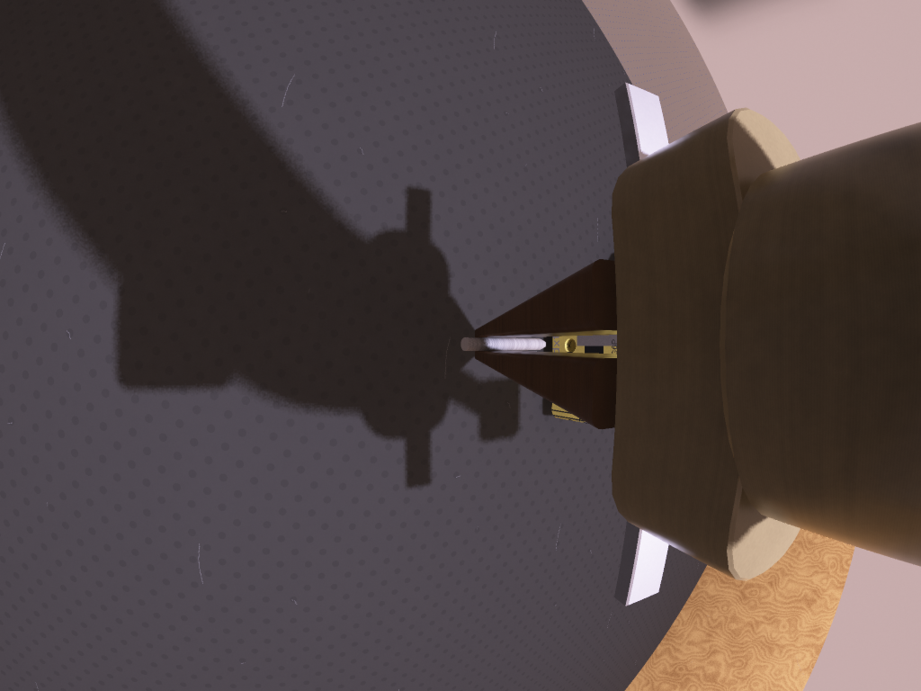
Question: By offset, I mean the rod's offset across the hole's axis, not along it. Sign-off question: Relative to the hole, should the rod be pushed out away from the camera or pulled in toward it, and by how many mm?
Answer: Out away from the camera, 3 mm
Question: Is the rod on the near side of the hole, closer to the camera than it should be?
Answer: Yes
